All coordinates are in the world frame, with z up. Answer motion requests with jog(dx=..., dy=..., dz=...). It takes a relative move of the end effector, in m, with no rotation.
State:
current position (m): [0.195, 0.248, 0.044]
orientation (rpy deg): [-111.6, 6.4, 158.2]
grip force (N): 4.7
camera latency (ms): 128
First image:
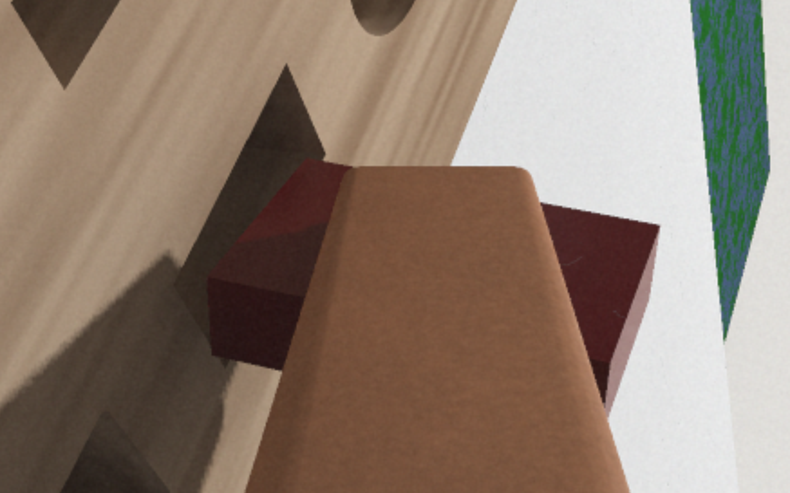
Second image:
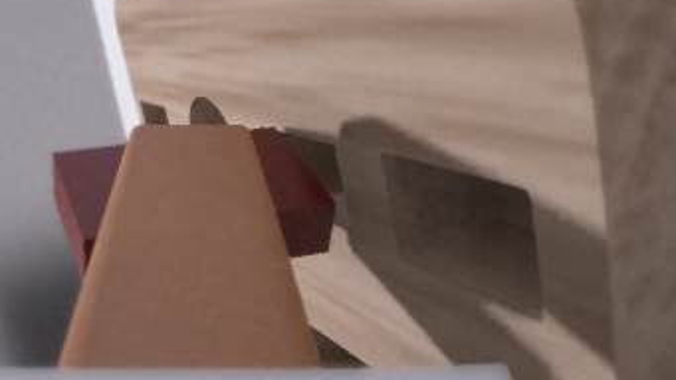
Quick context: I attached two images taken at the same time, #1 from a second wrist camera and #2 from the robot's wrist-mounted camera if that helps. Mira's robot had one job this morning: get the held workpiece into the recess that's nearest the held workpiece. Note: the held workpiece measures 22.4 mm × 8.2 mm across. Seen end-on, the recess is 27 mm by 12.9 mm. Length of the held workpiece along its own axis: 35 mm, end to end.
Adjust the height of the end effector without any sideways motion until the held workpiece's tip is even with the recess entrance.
jog(dx=0.000, dy=0.000, dz=-0.003)
